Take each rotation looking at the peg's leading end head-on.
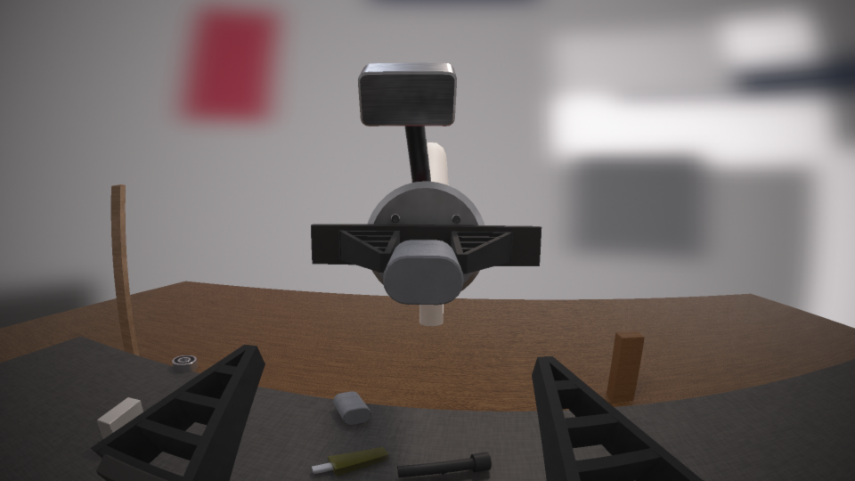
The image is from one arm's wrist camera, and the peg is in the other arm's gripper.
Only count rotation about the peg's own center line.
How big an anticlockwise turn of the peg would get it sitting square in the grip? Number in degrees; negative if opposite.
0
